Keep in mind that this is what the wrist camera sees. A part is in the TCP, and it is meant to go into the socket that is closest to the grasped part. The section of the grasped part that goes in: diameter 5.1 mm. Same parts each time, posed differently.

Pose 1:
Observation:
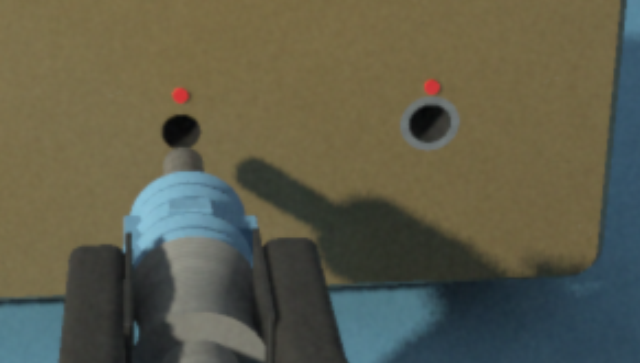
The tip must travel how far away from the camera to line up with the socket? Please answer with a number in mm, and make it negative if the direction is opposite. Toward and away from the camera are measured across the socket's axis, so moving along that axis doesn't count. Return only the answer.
0
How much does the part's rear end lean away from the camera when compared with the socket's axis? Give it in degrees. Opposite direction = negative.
0.0
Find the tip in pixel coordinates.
(183, 164)
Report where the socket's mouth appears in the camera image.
(181, 131)
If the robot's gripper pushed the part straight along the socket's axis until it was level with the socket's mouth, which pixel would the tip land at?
(181, 131)

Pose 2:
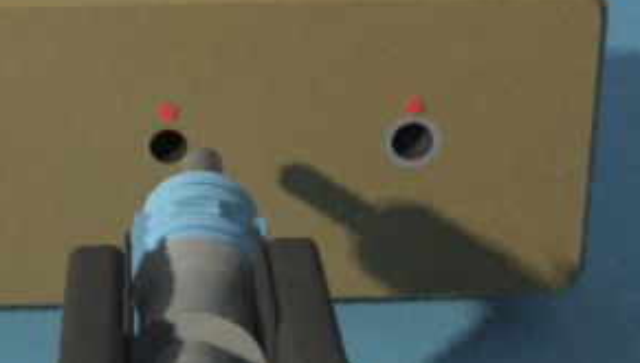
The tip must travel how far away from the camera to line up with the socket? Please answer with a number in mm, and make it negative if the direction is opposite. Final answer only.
4
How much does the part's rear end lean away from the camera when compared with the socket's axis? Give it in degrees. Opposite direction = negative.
0.0
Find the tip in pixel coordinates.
(202, 163)
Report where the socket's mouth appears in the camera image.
(168, 146)
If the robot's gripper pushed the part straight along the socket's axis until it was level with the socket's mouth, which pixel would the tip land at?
(200, 120)

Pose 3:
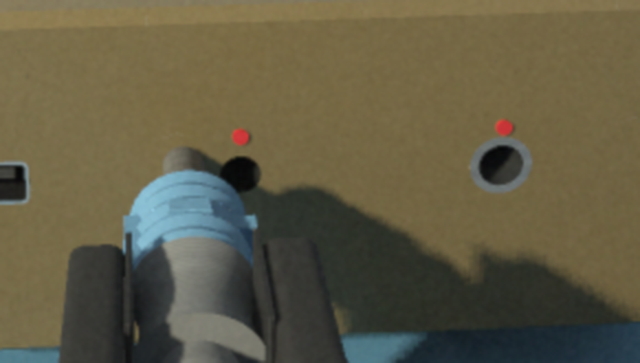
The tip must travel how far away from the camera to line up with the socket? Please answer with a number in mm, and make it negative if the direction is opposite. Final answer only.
3
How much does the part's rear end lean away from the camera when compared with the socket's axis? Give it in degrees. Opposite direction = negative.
0.1
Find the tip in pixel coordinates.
(183, 163)
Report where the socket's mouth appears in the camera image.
(240, 174)
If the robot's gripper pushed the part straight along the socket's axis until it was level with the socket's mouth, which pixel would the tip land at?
(183, 162)

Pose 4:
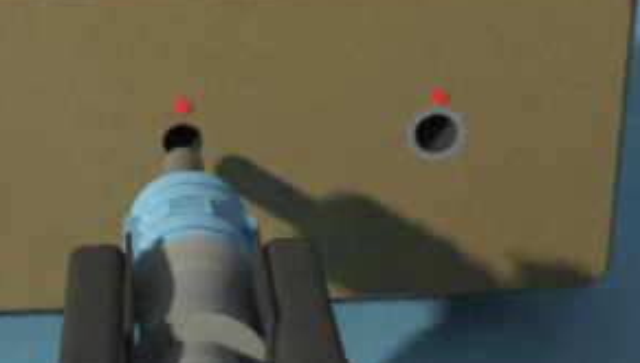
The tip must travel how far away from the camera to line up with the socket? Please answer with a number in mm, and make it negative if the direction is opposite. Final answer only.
0
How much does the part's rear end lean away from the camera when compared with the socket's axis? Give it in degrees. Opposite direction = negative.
0.0
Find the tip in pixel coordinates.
(183, 164)
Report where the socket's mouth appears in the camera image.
(182, 141)
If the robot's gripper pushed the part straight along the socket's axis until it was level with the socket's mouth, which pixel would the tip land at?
(181, 141)

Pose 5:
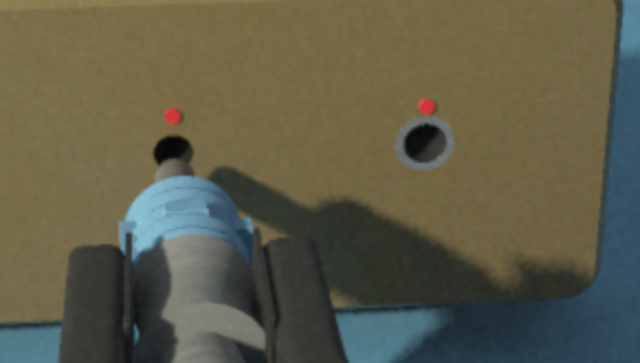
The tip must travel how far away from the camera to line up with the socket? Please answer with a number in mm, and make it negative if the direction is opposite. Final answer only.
0
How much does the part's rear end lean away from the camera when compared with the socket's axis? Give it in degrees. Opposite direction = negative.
-2.7
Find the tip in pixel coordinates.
(174, 176)
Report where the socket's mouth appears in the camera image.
(173, 153)
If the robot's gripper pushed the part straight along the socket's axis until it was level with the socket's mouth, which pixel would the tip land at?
(173, 153)

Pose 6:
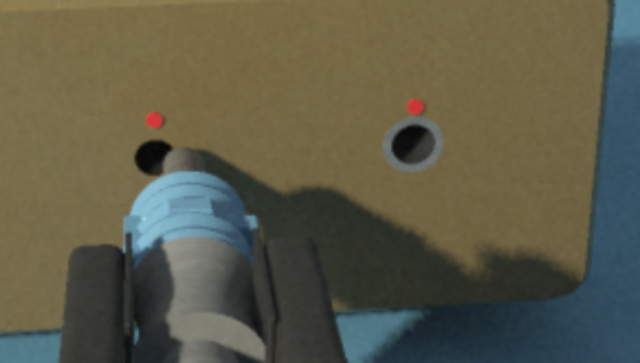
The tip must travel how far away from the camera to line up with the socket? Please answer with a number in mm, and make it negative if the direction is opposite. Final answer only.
0
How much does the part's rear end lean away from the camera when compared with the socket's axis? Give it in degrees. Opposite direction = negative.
-0.2
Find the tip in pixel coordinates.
(183, 164)
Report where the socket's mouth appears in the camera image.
(155, 157)
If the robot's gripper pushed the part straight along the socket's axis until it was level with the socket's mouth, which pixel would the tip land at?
(182, 156)

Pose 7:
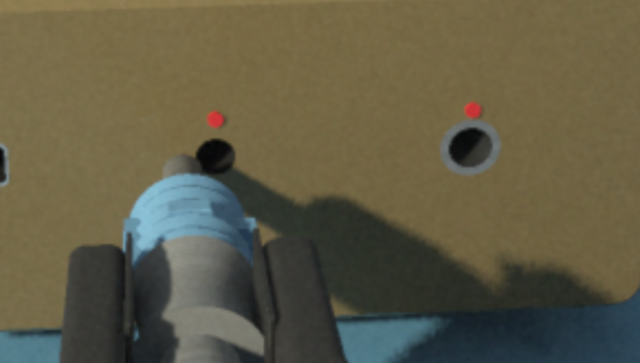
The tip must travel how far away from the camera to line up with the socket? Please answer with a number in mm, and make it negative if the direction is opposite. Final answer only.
1
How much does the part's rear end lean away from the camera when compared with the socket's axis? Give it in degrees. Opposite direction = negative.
-1.2
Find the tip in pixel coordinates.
(182, 171)
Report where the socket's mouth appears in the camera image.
(215, 156)
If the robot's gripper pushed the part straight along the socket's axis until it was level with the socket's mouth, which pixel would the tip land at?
(181, 157)

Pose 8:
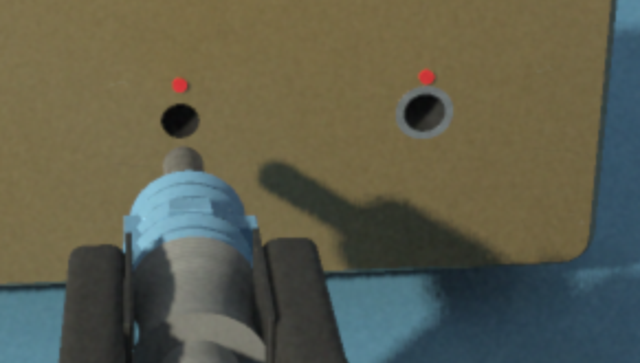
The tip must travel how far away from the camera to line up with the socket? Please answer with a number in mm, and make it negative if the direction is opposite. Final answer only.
0
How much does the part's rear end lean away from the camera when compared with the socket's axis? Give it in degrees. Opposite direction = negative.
0.0
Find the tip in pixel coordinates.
(183, 163)
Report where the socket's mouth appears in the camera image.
(180, 120)
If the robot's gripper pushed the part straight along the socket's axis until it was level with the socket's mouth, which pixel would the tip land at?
(180, 120)
